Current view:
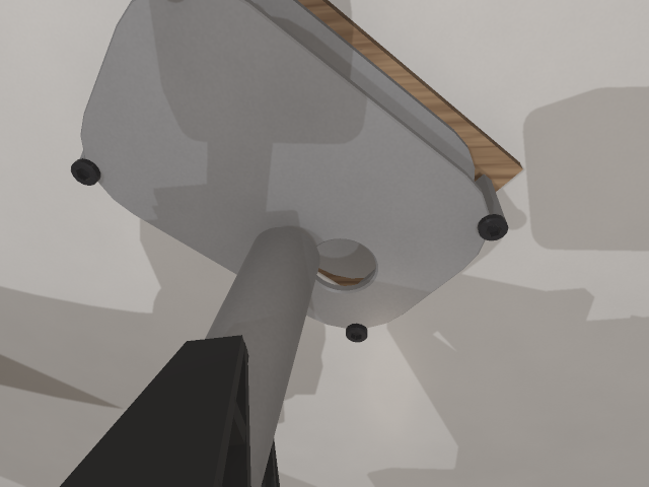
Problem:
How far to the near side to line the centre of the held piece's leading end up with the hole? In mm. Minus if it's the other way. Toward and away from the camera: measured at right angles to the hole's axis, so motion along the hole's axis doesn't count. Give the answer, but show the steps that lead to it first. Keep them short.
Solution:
Tip at (287,252), hole at (342,267)
Gap along the axis ≈ 2.5 mm
Pushed straight in, it lands at (289,246)
Its miss has a component of 10.0 px to the near side
Scale that way ≈ 2.82 px/mm
Offset = 10.0 / 2.82 = 3.5 mm
So: -3.5
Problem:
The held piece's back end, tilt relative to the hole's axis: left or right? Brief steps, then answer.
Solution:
Tip at (287,252)
30 mm back along its center line: (256,334)
If it were straight, that would be at (262,341)
The difference has a component of 6.5 px left
At about 4.76 px/mm, that's 6.5 / 4.76 = 1.4 mm
Its back end leans asin(1.4 / 30) = 3° that way, so its tip points right
So: left
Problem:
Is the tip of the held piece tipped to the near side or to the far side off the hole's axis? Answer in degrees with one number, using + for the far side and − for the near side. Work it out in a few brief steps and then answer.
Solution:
If it were straight, the held piece would be seen about 41° from end-on
It's seen about 37° from end-on
Its back end leans 41 - 37 = 4° to the near side, so its tip points to the far side
So: 4
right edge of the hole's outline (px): (375,274)
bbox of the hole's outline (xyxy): [308, 240, 376, 292]
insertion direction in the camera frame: [0.12, -0.62, 0.78]
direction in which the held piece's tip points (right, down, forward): [0.16, -0.56, 0.81]
